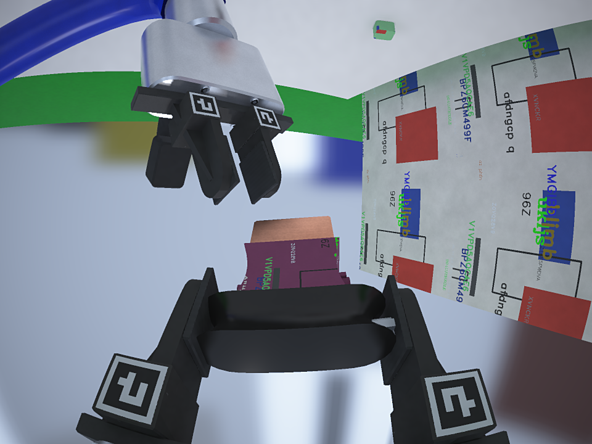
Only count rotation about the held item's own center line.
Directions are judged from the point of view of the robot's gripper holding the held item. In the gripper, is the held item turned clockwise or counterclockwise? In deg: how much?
6° counterclockwise
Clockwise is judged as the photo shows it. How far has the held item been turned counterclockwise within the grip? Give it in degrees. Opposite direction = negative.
6
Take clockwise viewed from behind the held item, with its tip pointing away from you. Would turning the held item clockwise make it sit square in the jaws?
Yes
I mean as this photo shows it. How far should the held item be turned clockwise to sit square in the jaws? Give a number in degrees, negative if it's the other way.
6
